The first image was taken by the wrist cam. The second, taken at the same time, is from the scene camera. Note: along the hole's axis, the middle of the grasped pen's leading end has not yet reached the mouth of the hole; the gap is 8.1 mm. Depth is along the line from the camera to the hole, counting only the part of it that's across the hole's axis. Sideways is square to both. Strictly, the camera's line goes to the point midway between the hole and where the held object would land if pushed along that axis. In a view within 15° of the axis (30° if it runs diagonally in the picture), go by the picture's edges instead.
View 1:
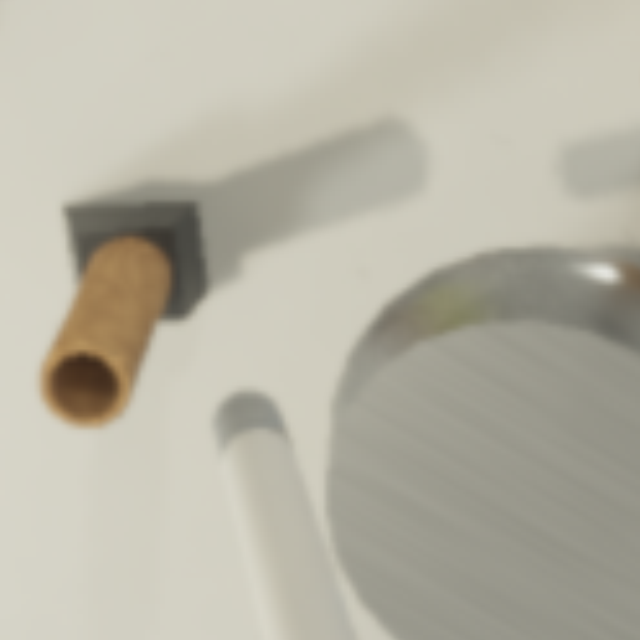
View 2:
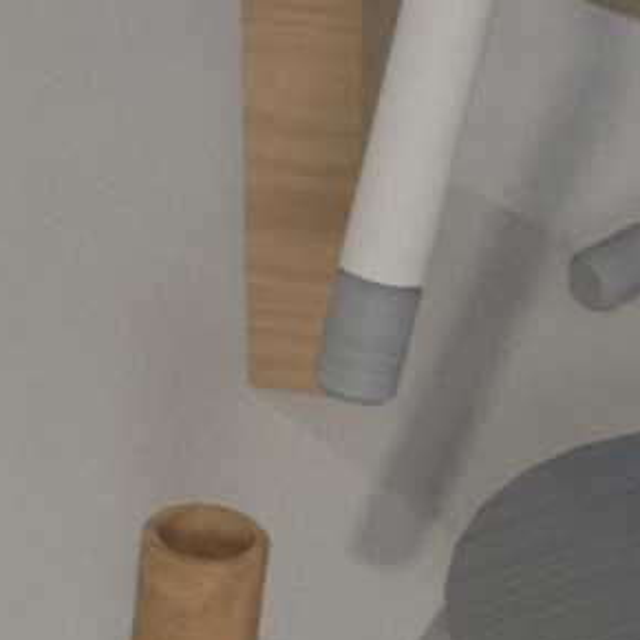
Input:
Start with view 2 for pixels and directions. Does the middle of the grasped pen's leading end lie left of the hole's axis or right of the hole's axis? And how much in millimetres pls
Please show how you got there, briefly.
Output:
Leading end at (351, 393), hole at (206, 534)
Gap along the axis ≈ 8.1 mm
Pushed straight in, it lands at (341, 462)
Its miss has a component of 125.2 px right
Scale that way ≈ 9.9 px/mm
Offset = 125.2 / 9.9 = 12.6 mm
Answer: 12.6 mm right
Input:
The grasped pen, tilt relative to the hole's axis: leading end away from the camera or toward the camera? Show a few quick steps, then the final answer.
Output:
If it were straight, the grasped pen would be seen about 63° from end-on
It's seen about 73° from end-on
Its back end leans 73 - 63 = 10° away from the camera, so its leading end points toward the camera
Answer: Toward
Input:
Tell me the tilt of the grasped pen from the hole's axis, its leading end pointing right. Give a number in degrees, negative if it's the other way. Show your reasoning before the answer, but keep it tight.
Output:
Leading end at (351, 393)
30 mm back along its center line: (423, 107)
If it were straight, that would be at (391, 117)
The difference has a component of 32.1 px right
At about 10.33 px/mm, that's 32.1 / 10.33 = 3.1 mm
Its back end leans asin(3.1 / 30) = 6° that way, so its leading end points left
Answer: -6
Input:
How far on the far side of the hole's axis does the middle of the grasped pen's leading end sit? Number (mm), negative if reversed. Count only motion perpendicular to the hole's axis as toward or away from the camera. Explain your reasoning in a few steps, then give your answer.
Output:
View 2: leading end at (351, 393), hole at (206, 534)
View 1: leading end at (246, 418), hole at (84, 386)
Let g be the gap along the axis, d the offset away from view 2's camera, and s the offset to the right in view 2
s ≈ 12.7 mm
In view 2 it looks 16.0 mm out along the axis: 0.86 g + 0.51 d - 0.02 s = 16.0
In view 1 it looks -3.9 mm out along the axis: 0.44 g - 0.76 d + 0.49 s = -3.9
Solving: g = 8.2 mm, d = 18.1 mm
Answer: 18.1
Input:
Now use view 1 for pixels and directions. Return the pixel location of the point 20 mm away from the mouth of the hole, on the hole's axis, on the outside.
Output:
(57, 453)
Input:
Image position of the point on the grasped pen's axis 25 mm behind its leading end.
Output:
(271, 507)
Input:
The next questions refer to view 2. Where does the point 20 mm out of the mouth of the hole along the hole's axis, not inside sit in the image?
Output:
(226, 351)
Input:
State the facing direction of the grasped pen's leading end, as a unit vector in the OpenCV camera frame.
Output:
[-0.21, 0.90, 0.37]
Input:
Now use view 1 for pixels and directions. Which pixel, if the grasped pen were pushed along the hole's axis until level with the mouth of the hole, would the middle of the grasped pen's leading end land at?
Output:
(251, 392)
